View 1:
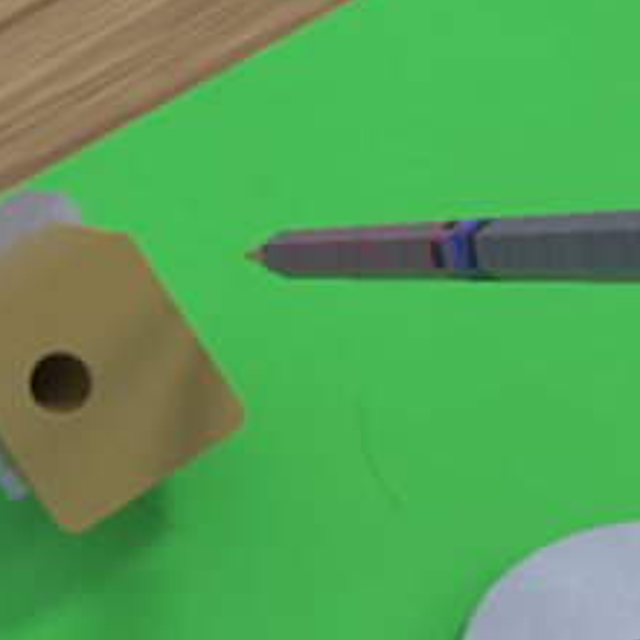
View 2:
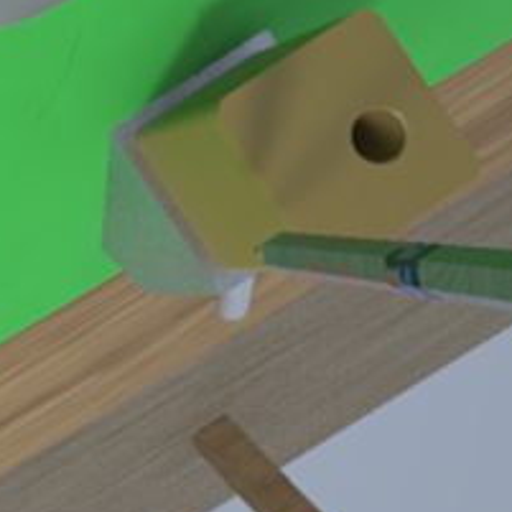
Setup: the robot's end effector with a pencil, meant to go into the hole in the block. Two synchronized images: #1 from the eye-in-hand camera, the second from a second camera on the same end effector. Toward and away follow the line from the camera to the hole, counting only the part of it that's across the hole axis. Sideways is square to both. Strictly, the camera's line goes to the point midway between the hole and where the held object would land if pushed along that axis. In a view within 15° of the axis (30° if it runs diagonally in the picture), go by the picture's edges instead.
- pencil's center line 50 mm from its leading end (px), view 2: (424,269)
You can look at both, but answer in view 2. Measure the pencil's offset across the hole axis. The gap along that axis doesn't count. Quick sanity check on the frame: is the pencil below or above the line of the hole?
Below
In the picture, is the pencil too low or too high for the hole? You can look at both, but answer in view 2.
It's too low in the picture.
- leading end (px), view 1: (247,255)
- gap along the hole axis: 0.8 cm
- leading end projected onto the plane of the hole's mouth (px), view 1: (227,251)
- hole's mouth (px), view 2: (379,135)
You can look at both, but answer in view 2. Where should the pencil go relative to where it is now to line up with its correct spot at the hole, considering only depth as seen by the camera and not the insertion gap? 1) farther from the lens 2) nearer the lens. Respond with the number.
1
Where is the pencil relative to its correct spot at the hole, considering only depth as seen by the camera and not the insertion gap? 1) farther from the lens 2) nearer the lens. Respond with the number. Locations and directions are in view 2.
2
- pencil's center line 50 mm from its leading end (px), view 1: (474,250)
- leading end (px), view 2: (256,249)
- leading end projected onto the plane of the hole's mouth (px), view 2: (234,251)
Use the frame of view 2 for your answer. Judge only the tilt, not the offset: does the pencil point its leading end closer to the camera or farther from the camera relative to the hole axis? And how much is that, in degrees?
farther, 6.6 degrees
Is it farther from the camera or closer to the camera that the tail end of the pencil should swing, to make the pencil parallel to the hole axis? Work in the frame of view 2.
farther
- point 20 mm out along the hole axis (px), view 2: (459,118)
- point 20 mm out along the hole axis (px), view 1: (98,410)
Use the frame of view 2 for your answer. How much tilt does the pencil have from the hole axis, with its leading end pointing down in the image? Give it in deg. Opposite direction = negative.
-4.2
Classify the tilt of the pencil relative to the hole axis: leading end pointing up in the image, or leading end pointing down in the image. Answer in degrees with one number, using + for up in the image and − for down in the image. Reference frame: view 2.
4.2
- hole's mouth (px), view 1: (60,384)
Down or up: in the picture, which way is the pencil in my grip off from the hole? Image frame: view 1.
up
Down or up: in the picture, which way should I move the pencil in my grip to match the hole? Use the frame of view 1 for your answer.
down
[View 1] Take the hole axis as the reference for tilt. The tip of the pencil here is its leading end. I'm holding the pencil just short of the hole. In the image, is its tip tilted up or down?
Down
